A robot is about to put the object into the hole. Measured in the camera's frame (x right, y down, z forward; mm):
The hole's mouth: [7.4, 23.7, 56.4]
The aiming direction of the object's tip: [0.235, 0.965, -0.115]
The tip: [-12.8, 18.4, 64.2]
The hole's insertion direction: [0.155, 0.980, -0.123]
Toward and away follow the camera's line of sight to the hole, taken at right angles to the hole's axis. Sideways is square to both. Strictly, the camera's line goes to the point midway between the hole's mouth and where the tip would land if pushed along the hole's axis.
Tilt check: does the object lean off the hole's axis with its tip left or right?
right
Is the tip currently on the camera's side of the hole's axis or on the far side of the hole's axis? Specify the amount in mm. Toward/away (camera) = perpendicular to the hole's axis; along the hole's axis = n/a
far side, 8.5 mm
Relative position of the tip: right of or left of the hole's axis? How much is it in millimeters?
left, 18.4 mm
